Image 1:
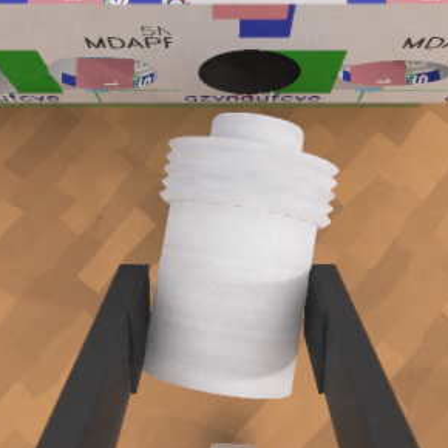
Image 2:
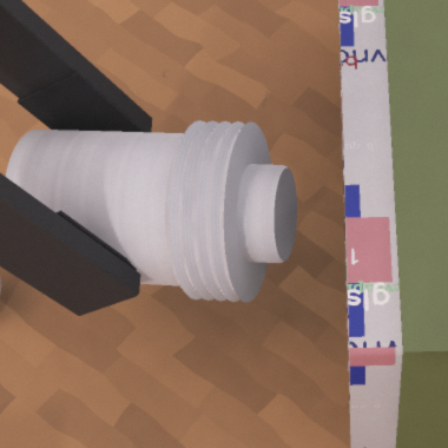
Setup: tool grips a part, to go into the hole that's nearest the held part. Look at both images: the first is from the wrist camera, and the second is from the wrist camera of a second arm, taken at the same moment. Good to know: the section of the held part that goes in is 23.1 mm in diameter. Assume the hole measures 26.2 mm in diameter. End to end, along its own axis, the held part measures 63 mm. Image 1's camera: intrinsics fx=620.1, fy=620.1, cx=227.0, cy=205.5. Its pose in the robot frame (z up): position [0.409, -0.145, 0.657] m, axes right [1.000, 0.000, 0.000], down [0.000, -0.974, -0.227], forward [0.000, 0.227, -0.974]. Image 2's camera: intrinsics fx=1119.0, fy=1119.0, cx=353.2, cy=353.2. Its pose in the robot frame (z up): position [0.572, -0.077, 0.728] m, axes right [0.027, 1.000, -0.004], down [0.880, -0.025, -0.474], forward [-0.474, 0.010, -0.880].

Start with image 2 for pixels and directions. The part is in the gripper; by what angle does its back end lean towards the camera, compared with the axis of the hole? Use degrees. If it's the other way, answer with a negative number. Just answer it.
-12
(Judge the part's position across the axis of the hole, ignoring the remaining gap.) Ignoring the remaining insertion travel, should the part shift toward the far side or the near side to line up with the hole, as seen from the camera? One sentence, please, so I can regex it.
It should shift toward the far side.
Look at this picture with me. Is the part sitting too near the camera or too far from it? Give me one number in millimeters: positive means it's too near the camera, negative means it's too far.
+1.1 mm
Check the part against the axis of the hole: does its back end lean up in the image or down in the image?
Up
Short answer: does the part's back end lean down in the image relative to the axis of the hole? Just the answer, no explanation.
No
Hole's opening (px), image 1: (249, 73)
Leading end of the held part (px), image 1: (258, 125)
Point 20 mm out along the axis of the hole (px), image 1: (250, 148)
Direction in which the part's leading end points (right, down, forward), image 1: [0.17, -0.98, 0.10]
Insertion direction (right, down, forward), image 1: [0.00, -0.97, 0.23]
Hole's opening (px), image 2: (344, 204)
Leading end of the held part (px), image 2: (286, 214)
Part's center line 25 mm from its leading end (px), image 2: (185, 210)
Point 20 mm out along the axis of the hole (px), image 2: (260, 206)
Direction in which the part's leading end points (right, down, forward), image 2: [0.98, 0.06, -0.18]
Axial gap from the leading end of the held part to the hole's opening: 13.9 mm
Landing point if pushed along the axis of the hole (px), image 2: (344, 213)
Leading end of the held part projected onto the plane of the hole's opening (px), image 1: (258, 74)
